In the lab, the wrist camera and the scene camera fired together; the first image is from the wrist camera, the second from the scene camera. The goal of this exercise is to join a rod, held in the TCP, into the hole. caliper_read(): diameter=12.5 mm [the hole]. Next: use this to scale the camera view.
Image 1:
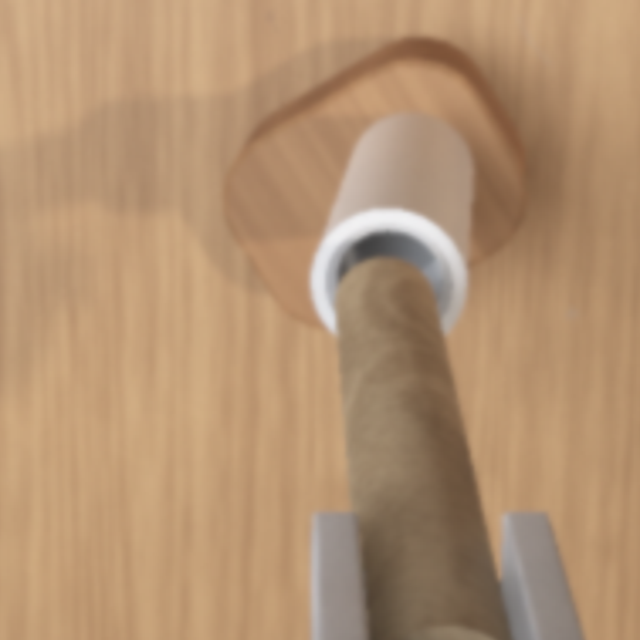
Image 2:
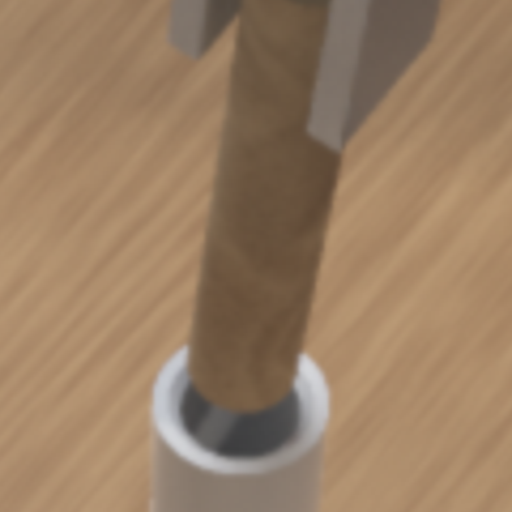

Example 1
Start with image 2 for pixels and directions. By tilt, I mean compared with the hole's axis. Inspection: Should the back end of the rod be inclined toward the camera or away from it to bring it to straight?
The back end should be inclined 7.9° away from the camera.

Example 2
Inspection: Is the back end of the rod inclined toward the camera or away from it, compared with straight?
The back end is inclined 7.9° toward the camera.

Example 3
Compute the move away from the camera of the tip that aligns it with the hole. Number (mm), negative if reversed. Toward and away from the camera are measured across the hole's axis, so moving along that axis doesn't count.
0

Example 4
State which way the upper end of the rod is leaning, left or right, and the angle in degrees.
Right, 3.6 degrees

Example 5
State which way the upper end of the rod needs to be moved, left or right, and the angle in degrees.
Left, 3.6 degrees

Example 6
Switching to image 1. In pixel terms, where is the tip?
[384, 304]

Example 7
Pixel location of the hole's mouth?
[388, 284]

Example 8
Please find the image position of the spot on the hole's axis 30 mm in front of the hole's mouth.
[369, 375]

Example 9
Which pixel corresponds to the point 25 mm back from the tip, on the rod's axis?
[399, 403]

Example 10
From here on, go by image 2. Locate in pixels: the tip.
[242, 361]

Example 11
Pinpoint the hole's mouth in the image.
[240, 402]

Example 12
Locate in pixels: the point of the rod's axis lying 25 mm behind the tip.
[265, 234]

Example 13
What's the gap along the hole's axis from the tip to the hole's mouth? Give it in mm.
7 mm

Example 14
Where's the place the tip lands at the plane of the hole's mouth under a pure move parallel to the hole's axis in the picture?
[240, 403]

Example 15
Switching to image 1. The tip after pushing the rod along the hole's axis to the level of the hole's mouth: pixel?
[388, 285]

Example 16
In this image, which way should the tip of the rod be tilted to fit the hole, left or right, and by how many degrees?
Right, 7.9 degrees

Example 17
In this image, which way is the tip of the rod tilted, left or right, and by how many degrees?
Left, 7.9 degrees
